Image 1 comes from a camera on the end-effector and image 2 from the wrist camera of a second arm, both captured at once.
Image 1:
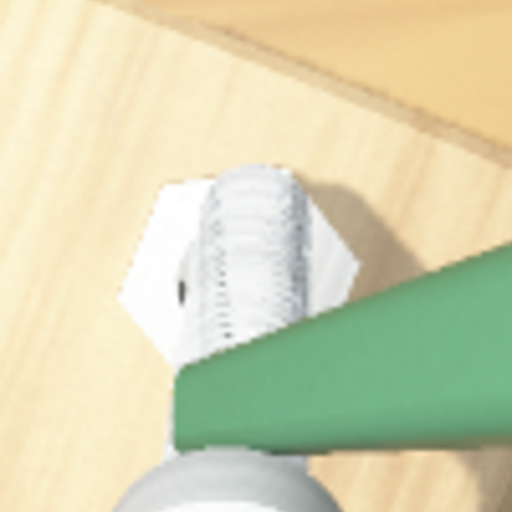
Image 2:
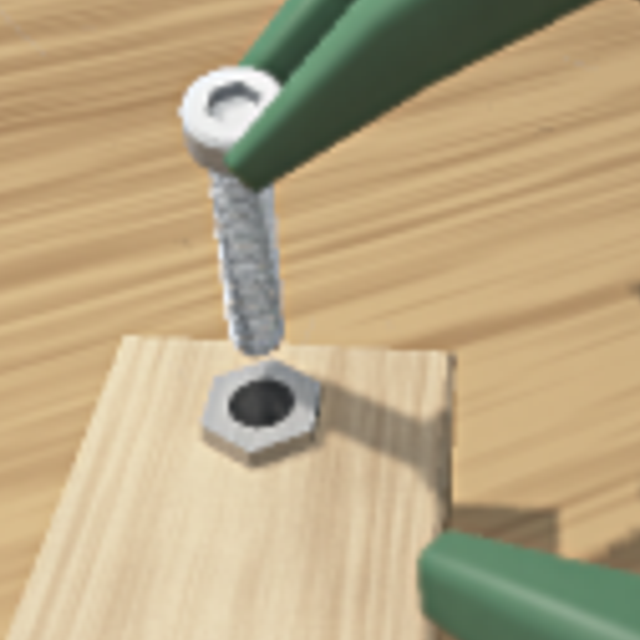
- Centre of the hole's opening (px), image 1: (239, 281)
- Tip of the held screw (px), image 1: (254, 213)
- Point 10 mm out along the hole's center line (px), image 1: (246, 294)
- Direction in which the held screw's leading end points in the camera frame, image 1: [0.02, -0.54, 0.84]
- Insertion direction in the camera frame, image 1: [-0.07, -0.26, 0.96]
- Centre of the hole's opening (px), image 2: (261, 402)
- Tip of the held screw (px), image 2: (257, 334)
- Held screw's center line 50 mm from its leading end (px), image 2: (235, 121)
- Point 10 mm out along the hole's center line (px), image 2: (259, 349)
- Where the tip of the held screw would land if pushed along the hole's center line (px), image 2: (259, 375)
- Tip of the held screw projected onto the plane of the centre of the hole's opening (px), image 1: (249, 207)
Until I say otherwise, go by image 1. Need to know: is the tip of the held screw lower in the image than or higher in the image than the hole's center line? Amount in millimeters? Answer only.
Higher, 5.5 mm
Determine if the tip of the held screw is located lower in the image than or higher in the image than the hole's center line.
Higher
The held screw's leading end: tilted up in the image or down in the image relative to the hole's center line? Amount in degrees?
Up, 18°
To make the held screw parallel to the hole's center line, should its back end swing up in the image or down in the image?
Up
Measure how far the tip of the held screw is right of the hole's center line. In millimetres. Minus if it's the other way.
0.8
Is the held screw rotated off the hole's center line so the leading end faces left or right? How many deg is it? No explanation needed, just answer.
Right, 5°
